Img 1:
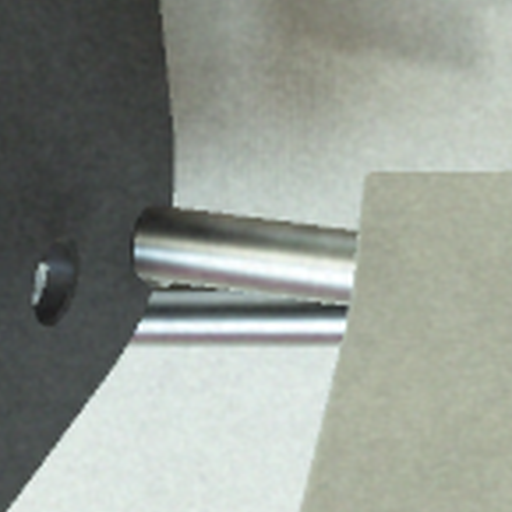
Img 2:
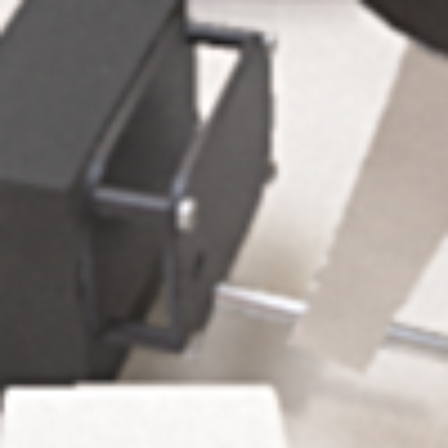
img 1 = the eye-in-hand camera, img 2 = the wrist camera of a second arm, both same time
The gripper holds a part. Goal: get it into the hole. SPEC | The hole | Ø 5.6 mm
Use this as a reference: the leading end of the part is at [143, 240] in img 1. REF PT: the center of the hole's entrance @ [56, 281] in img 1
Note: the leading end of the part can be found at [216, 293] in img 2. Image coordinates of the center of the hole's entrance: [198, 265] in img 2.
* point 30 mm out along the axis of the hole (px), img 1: [473, 352]
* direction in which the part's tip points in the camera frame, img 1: [-0.98, -0.11, 0.14]
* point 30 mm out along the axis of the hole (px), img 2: [352, 293]
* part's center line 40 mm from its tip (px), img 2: [420, 343]
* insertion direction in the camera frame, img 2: [-0.95, -0.19, 0.24]
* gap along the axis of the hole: 3.5 mm
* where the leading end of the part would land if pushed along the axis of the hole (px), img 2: [199, 290]
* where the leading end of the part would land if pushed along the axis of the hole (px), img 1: [98, 233]

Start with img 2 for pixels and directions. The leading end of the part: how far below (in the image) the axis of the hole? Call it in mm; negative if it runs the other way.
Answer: +4.6

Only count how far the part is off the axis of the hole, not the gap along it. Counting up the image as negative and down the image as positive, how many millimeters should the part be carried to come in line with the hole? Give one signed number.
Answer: -4.6 mm

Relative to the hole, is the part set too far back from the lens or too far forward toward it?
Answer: Too far back from the lens, 4.2 mm.

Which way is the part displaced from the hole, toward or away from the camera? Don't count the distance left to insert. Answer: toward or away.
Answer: away

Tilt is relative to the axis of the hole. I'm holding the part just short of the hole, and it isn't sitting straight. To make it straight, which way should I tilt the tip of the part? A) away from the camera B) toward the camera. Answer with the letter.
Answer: A

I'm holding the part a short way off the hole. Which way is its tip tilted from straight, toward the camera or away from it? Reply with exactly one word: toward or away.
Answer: toward

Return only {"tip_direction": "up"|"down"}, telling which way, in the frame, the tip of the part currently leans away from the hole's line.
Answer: {"tip_direction": "up"}
